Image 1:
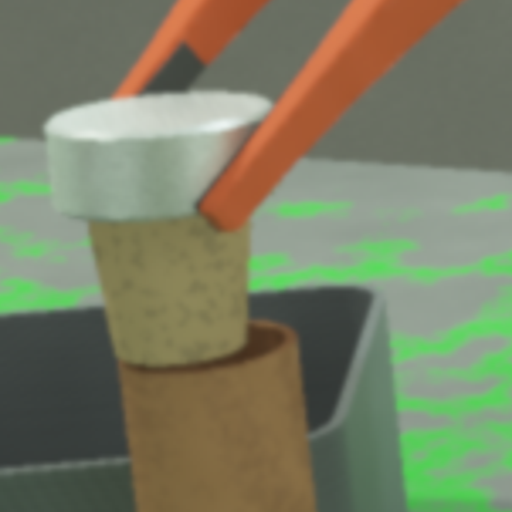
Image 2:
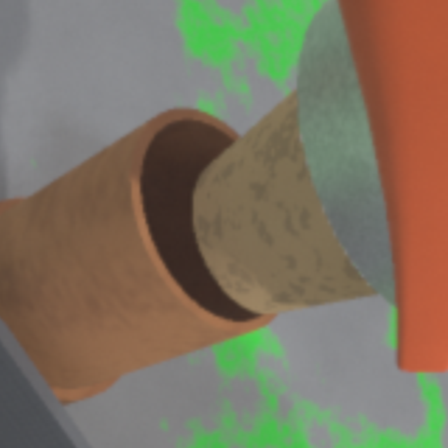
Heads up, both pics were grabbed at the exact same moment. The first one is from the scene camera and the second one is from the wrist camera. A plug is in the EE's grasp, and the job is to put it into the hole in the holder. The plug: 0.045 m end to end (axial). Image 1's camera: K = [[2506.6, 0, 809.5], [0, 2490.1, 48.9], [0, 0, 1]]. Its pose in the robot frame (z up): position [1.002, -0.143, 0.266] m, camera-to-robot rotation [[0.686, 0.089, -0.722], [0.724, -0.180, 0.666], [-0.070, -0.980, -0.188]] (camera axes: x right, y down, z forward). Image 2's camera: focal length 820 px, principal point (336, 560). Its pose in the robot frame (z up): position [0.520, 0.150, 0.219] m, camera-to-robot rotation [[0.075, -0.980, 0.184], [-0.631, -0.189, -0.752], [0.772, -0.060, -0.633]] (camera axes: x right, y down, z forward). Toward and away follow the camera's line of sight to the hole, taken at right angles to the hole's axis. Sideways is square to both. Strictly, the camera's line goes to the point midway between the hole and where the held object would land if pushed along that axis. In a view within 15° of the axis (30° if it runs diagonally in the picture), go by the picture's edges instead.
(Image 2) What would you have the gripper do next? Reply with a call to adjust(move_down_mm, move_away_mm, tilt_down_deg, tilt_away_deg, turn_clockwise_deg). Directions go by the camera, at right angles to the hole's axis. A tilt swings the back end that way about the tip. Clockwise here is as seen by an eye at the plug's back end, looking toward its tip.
adjust(-3.7, -3.9, 1, 2, 0)
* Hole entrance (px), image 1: (207, 347)
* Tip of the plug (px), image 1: (181, 347)
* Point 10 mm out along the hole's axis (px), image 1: (201, 296)
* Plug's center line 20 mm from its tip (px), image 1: (172, 242)
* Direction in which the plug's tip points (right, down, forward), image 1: [0.04, 0.99, 0.16]
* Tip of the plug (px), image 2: (253, 237)
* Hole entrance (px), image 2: (220, 223)
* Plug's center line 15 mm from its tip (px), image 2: (325, 203)
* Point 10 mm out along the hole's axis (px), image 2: (268, 200)
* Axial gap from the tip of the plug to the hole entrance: 1.5 mm
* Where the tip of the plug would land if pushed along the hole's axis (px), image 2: (246, 240)
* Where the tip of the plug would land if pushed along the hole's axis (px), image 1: (182, 354)
